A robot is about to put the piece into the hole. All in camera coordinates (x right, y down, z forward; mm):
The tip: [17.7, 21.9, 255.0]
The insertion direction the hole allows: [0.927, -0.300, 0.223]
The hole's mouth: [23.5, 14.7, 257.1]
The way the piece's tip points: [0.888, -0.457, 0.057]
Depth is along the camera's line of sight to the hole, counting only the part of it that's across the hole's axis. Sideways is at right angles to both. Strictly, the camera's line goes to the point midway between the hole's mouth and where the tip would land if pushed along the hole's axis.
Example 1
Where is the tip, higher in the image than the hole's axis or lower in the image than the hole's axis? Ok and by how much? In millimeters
Lower, 5.0 mm

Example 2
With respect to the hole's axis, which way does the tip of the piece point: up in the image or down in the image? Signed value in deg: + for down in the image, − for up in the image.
-8

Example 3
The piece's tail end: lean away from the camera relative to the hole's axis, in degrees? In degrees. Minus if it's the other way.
10
